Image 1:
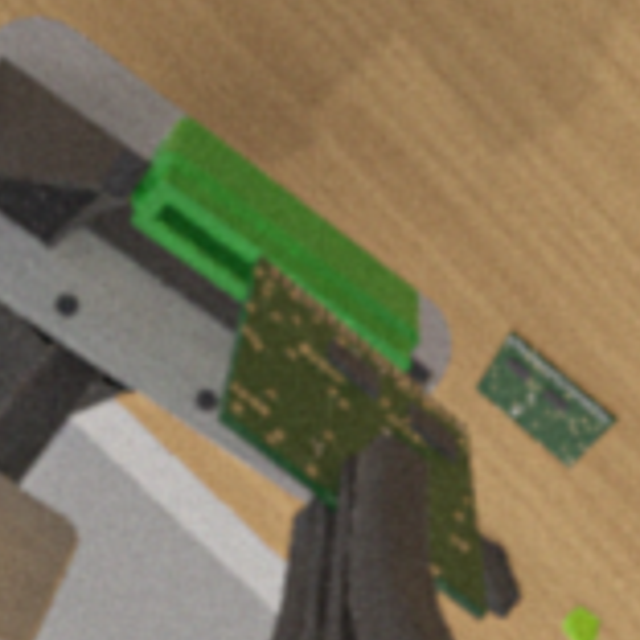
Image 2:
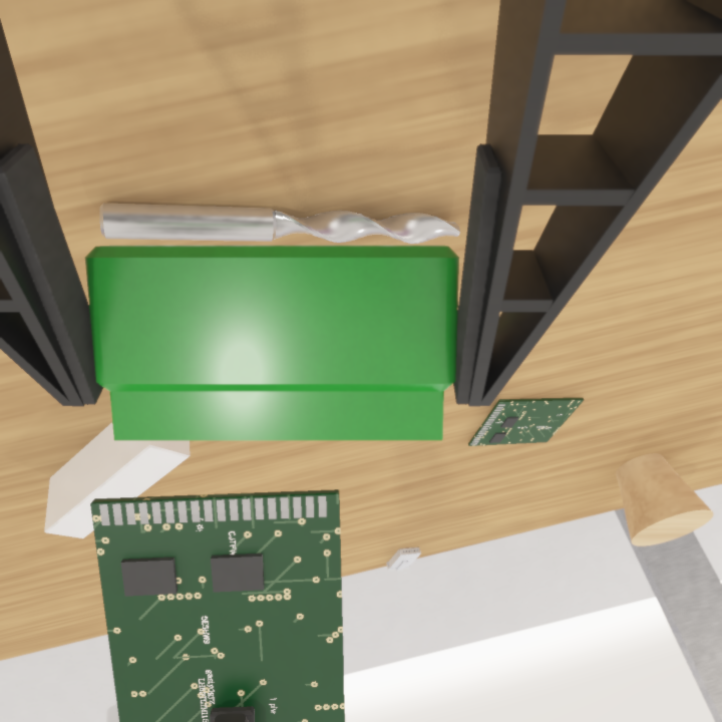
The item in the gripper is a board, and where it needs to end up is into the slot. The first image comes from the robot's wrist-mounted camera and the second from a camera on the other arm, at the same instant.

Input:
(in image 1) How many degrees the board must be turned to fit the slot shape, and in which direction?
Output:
3° counterclockwise

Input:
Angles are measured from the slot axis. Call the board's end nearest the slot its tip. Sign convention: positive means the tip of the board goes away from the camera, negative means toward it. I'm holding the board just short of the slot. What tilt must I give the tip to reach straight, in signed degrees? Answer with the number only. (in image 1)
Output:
-2

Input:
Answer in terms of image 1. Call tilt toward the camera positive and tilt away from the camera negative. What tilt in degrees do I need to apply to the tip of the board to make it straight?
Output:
+2°

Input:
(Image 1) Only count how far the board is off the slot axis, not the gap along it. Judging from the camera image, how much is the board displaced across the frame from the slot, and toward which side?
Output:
13.5 mm toward the right

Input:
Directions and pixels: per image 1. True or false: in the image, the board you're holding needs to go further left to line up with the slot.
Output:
True
